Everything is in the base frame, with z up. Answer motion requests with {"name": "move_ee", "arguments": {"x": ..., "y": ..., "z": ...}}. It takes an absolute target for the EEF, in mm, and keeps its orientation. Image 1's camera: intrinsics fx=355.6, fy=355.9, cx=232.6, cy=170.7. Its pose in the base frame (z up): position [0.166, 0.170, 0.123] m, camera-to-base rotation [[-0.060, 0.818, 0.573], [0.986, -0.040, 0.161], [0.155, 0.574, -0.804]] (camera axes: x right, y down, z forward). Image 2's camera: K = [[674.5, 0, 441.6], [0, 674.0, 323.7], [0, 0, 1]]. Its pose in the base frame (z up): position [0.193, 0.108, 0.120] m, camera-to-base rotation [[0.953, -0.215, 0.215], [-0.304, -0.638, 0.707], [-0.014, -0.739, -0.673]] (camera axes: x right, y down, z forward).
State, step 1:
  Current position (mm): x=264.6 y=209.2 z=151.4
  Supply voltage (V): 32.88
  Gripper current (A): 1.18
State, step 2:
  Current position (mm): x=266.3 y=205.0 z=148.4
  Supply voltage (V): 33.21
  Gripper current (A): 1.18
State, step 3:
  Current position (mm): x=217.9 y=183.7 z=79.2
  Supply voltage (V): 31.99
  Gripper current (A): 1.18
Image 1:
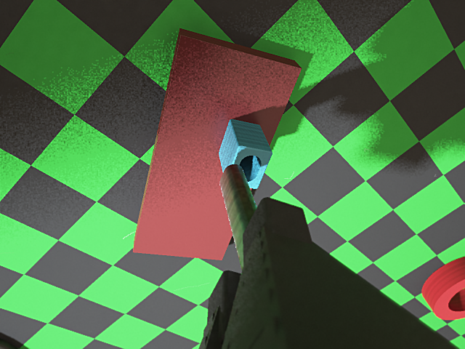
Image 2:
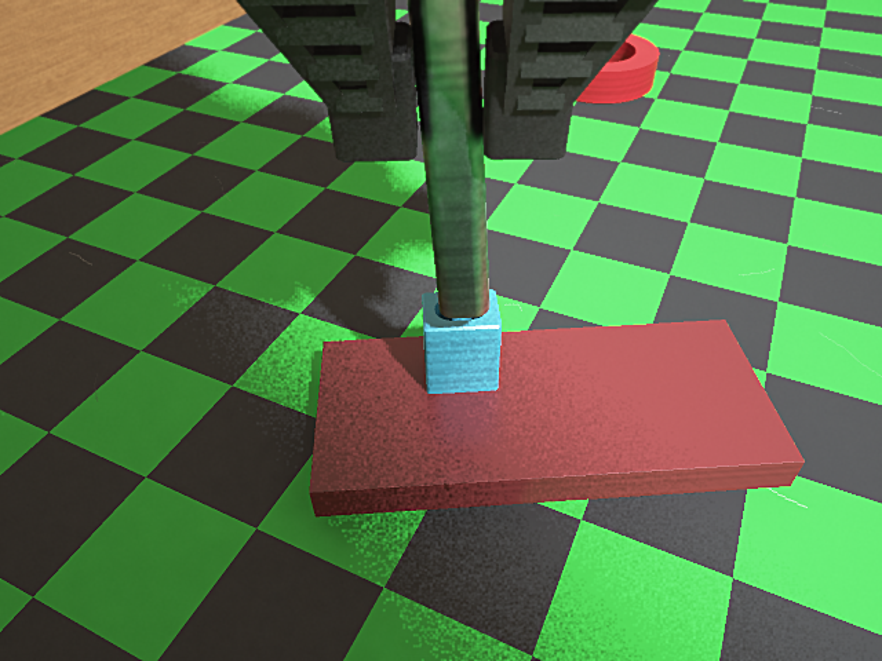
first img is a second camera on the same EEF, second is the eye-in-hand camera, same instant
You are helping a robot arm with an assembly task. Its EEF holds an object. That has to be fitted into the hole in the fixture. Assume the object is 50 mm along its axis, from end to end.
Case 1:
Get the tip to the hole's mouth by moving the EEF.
{"name": "move_ee", "arguments": {"x": 219.3, "y": 189.4, "z": 73.8}}

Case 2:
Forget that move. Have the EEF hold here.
{"name": "move_ee", "arguments": {"x": 217.9, "y": 183.7, "z": 79.2}}
